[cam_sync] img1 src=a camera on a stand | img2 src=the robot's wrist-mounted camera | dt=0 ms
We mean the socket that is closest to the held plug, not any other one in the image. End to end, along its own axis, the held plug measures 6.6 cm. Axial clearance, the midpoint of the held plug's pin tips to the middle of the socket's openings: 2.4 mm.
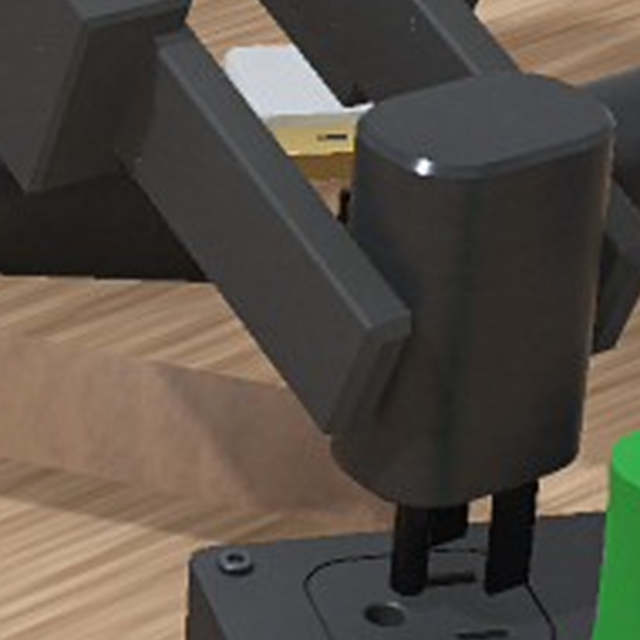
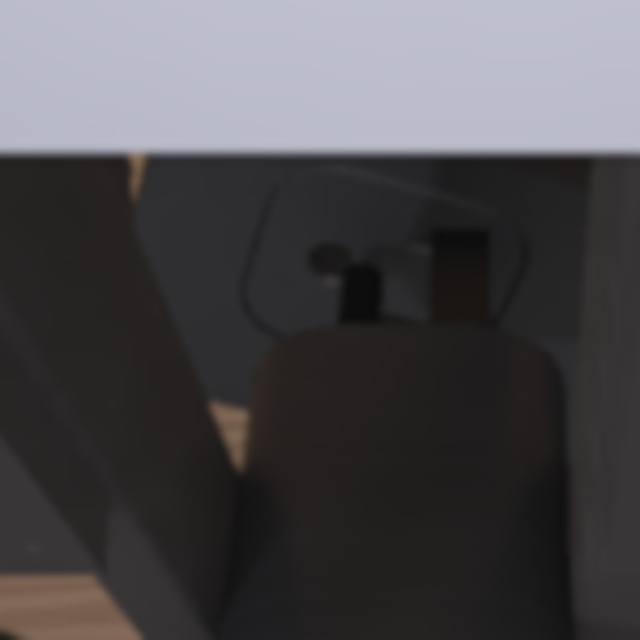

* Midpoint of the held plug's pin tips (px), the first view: (443, 576)
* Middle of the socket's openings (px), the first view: (429, 609)
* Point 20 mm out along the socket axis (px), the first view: (441, 476)
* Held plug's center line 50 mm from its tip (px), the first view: (475, 234)
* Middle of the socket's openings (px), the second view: (382, 276)
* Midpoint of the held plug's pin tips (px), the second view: (416, 274)
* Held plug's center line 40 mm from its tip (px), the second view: (402, 558)
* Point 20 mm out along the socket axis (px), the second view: (373, 406)
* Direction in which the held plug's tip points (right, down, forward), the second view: [0.00, -0.79, 0.61]
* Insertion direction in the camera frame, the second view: [0.00, -0.79, 0.61]
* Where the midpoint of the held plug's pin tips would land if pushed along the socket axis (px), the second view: (417, 260)
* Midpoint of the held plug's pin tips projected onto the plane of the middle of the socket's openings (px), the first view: (441, 591)
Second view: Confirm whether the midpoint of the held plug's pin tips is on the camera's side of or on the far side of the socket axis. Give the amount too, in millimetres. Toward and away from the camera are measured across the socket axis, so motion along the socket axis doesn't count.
Camera's side, 3 mm
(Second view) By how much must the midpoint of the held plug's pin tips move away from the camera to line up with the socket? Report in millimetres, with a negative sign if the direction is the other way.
3
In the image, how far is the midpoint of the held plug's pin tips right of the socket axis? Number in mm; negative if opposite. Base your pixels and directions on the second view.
4
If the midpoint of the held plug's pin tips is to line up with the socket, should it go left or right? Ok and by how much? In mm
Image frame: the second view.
Left, 4 mm
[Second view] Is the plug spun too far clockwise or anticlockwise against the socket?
anticlockwise
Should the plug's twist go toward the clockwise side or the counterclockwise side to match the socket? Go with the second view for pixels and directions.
clockwise
